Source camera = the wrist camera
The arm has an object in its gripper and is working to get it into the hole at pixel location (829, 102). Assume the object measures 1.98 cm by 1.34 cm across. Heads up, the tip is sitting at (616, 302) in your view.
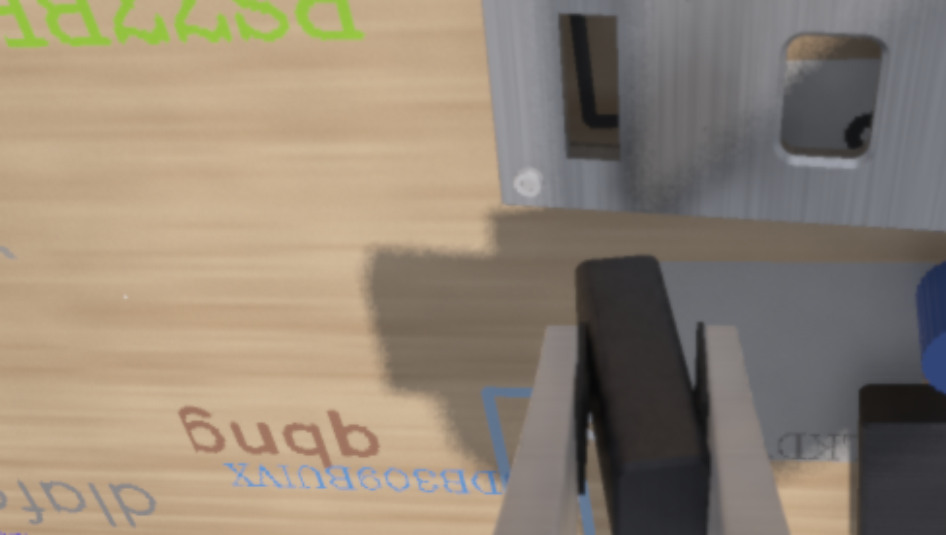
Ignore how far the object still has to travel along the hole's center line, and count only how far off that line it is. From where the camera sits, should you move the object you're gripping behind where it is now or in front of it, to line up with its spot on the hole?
In front
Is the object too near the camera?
No
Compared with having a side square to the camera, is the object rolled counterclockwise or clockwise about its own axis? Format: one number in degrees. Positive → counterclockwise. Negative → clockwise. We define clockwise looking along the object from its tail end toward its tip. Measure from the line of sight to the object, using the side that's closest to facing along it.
-9.2
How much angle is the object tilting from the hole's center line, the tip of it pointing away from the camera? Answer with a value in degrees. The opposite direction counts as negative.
-1.3
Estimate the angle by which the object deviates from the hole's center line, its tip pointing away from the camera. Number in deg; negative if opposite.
-1.3
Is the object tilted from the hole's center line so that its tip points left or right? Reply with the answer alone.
left
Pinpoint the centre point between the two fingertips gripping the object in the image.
(641, 367)
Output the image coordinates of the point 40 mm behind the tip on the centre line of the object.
(657, 487)
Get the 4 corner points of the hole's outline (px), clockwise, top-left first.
(788, 37), (885, 42), (868, 163), (778, 158)
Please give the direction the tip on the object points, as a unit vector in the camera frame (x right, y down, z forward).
[-0.15, -0.69, 0.70]
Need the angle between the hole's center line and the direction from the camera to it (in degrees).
28.0°
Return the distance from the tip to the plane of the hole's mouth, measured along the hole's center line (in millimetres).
20 mm
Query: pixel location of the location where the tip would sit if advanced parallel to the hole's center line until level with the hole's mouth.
(632, 233)
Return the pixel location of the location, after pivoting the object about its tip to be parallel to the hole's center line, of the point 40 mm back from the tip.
(577, 480)
